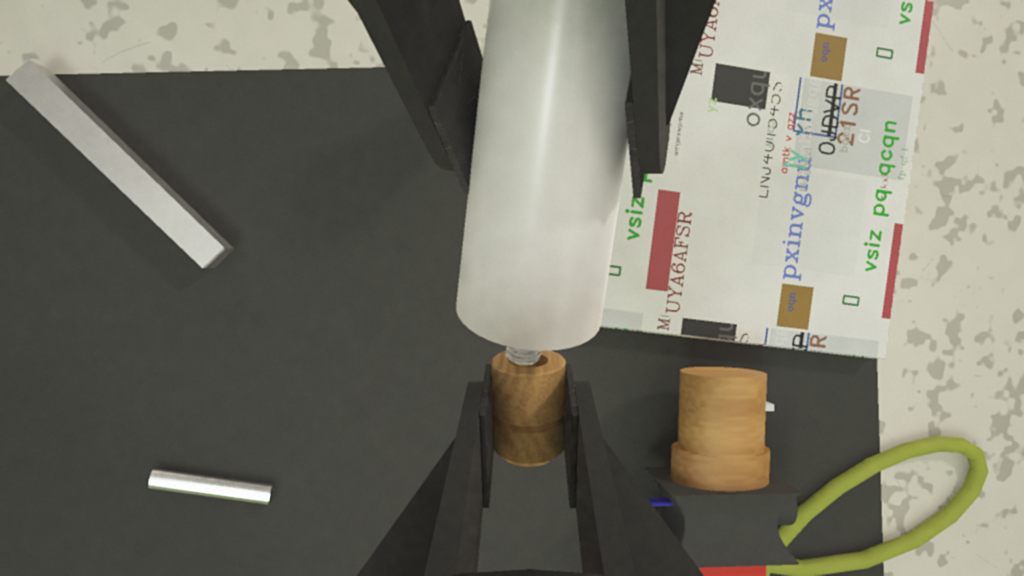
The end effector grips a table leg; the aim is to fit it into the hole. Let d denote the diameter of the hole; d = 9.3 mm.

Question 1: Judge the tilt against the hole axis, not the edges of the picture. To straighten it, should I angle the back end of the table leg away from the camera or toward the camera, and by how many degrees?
Away from the camera, 12 degrees
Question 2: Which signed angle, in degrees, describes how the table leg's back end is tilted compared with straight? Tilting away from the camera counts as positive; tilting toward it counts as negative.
-12°
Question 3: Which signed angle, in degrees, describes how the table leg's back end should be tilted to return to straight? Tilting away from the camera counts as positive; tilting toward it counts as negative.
+12°
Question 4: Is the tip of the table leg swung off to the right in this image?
No.
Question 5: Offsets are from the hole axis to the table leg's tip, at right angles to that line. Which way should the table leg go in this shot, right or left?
It should go right.
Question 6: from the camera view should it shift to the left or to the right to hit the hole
to the right
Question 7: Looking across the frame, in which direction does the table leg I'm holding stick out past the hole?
To the left.
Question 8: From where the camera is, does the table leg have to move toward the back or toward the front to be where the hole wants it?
back
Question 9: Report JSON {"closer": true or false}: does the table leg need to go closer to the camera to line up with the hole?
{"closer": false}
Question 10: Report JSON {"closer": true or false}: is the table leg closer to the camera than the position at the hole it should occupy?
{"closer": true}
